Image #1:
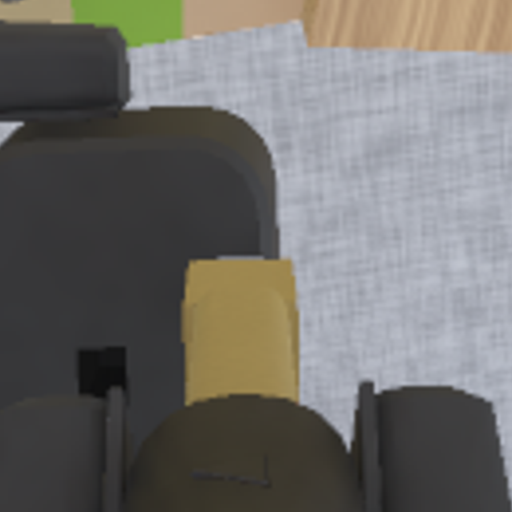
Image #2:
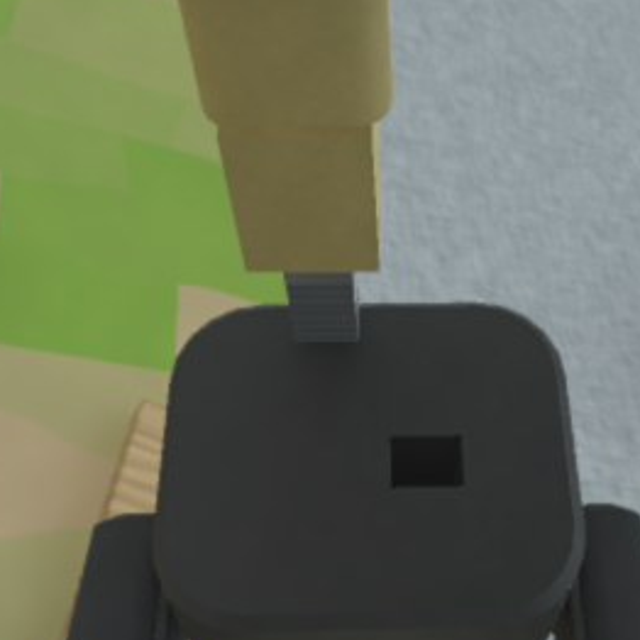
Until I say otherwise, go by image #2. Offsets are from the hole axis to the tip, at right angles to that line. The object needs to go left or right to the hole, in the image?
Right
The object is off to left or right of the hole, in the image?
Left
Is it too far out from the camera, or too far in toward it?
Too far out from the camera, 11.8 mm.
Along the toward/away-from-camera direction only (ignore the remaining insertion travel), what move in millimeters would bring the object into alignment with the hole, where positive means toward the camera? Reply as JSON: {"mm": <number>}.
{"mm": 11.8}
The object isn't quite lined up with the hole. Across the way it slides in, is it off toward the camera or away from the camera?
away
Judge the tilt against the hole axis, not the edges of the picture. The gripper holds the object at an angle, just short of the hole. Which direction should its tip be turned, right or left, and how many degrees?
Left, 2 degrees
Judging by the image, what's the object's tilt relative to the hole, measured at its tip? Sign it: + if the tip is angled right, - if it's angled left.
2°
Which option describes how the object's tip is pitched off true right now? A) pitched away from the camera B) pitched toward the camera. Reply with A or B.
B
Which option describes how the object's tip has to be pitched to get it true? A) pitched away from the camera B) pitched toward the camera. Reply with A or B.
A
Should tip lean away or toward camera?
away
